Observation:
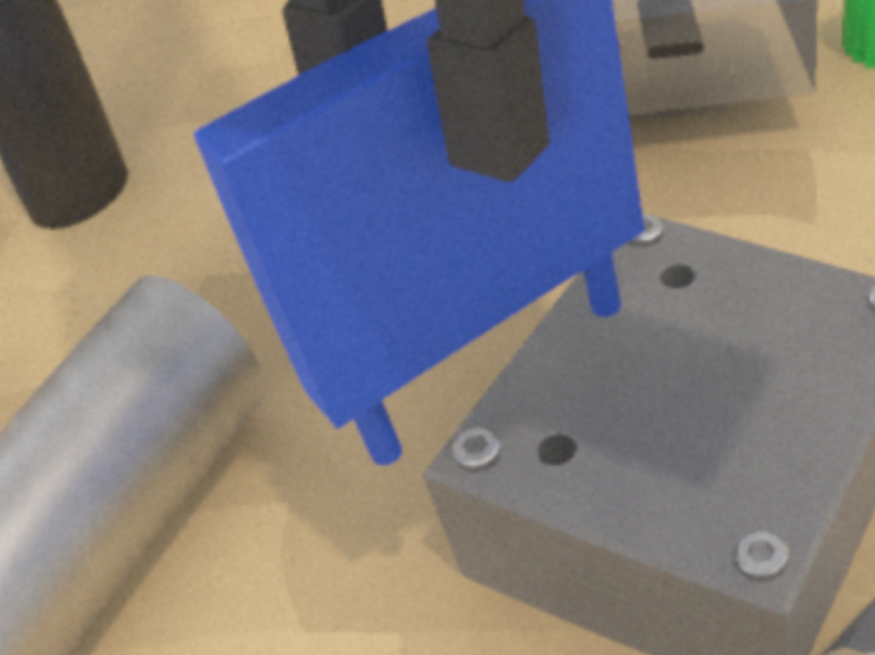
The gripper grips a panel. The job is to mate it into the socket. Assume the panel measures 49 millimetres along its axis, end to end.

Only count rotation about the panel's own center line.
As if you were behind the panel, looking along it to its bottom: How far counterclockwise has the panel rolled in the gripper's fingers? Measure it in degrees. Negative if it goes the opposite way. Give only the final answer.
-22

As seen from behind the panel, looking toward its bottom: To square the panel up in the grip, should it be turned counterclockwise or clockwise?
counterclockwise

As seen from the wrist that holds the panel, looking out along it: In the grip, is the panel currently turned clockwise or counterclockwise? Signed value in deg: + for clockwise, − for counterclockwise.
+22

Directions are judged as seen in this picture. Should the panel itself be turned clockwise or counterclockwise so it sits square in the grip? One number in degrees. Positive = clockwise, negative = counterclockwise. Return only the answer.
-22
